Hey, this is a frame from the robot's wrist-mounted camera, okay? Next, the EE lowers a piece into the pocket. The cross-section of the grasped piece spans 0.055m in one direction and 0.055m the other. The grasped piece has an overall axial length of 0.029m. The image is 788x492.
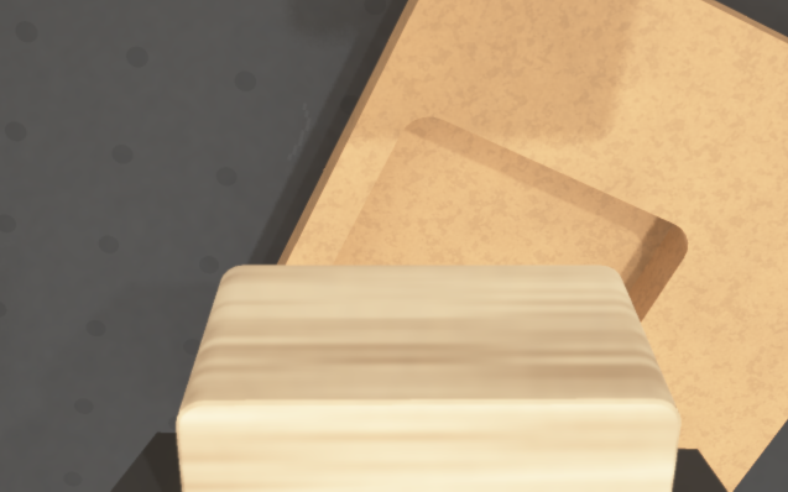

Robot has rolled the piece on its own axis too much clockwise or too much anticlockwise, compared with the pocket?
anticlockwise

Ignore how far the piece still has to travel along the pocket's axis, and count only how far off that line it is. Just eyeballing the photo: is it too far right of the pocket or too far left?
It's too far left.

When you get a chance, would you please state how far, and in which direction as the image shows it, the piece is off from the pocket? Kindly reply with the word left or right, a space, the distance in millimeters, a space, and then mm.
left 13 mm

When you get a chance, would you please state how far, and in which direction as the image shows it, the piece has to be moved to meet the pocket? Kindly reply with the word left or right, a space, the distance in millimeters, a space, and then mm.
right 13 mm

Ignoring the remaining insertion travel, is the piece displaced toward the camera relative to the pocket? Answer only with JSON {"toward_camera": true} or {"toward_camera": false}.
{"toward_camera": true}
